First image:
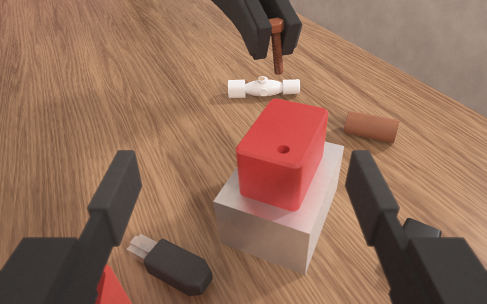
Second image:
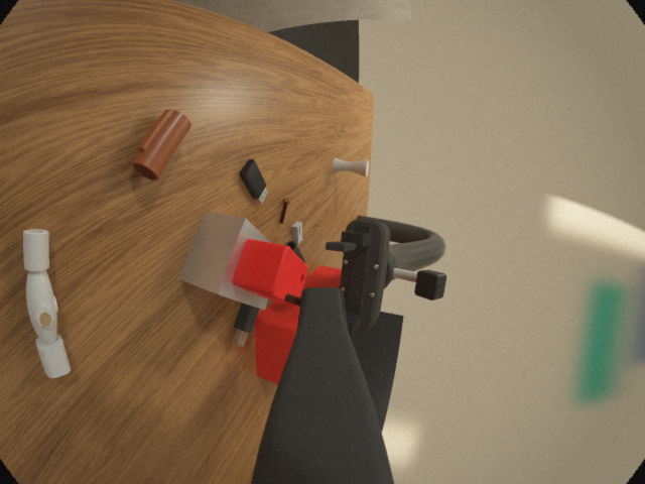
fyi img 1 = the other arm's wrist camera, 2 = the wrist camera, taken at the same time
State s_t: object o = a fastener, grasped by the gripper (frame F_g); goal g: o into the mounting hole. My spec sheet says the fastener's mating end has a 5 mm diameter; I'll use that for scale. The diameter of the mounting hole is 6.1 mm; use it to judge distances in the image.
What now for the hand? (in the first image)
Tilt the fastener's rear end 5° to the right and 2° away from the viewer, pivoting on its leading end. Shift the fastener 0.3 cm to the right and 5.1 cm toward the viewer. Then guide it straight in.

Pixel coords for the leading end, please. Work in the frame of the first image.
(279,72)

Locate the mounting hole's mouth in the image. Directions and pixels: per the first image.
(283,149)

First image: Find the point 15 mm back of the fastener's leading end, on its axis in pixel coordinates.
(276,47)

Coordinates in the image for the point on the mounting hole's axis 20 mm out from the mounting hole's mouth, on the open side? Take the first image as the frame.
(284,113)

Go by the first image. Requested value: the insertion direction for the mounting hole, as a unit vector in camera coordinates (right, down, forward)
[0.06, 0.75, 0.66]

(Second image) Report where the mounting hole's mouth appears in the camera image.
(302,278)

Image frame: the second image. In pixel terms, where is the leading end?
(286,296)

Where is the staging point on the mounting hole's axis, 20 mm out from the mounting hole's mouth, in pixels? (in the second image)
(327,284)

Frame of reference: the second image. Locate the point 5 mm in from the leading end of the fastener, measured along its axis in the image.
(294,299)

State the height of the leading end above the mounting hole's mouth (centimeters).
1.1

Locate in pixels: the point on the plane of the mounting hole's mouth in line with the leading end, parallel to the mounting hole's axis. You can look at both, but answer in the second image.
(268,291)

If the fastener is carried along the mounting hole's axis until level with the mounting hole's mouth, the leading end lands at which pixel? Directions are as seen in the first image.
(278,90)
